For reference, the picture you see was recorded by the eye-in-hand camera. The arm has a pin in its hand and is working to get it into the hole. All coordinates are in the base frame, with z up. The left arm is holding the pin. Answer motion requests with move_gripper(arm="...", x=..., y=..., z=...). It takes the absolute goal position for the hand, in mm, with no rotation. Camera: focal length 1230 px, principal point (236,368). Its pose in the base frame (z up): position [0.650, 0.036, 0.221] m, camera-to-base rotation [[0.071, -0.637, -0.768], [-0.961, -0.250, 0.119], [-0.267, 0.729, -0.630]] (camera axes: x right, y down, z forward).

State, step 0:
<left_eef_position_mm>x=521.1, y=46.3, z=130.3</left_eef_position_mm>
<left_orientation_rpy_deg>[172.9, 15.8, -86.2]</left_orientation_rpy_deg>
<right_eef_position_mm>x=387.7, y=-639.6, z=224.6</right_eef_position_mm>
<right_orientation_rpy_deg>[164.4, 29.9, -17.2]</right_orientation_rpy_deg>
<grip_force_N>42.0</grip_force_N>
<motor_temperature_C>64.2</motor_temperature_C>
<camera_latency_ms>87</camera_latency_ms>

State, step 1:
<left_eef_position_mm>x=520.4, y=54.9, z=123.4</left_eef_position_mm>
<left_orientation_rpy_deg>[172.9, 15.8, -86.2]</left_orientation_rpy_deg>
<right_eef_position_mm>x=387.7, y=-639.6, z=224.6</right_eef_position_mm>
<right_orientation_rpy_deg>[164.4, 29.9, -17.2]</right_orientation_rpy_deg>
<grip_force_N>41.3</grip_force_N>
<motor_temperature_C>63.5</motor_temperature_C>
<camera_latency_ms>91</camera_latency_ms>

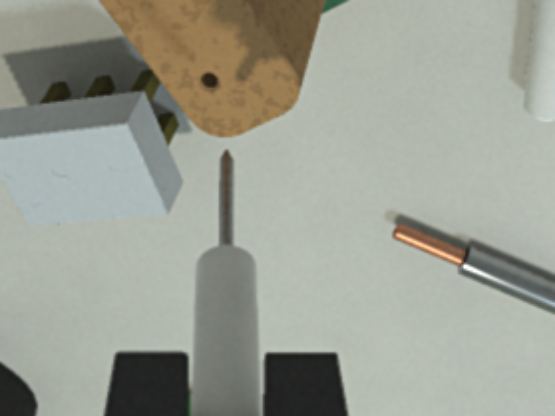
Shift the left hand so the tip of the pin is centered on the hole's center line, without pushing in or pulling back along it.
move_gripper(arm="left", x=522.2, y=61.7, z=123.8)

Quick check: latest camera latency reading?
91 ms
